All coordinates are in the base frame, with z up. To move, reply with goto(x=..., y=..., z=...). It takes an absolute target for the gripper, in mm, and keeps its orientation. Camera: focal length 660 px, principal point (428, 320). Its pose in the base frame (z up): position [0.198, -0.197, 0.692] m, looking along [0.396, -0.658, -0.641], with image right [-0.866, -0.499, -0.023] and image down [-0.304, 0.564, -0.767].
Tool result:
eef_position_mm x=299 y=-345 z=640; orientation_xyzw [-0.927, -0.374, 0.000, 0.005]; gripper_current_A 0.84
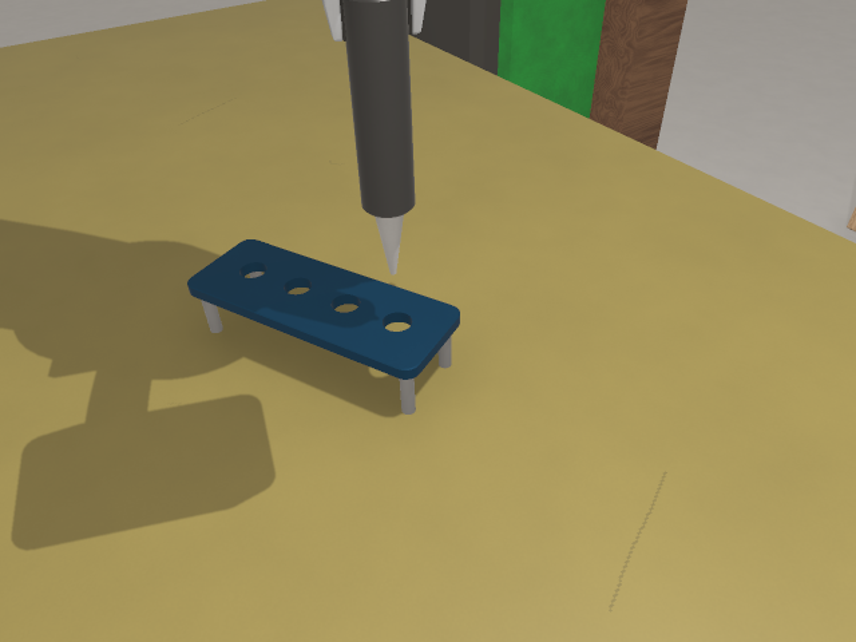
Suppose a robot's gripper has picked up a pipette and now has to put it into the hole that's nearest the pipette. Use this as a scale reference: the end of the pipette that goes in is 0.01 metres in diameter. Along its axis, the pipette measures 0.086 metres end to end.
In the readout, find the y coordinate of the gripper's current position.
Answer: -345 mm
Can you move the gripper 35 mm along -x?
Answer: goto(x=264, y=-345, z=640)
